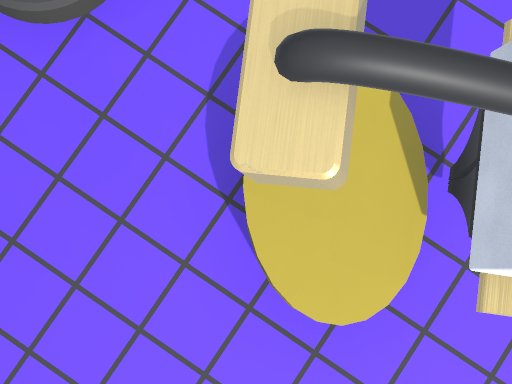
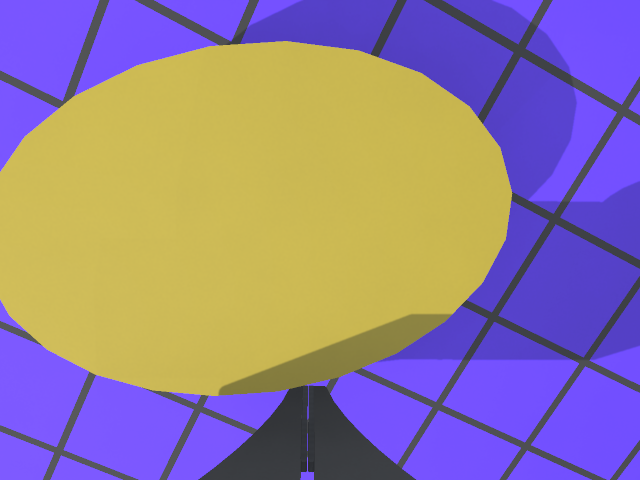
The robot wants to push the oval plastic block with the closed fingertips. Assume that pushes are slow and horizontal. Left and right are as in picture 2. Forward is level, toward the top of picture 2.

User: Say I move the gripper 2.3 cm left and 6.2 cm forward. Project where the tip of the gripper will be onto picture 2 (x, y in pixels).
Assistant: (229, 203)

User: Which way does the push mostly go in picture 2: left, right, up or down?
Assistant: up

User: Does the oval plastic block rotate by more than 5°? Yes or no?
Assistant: Yes
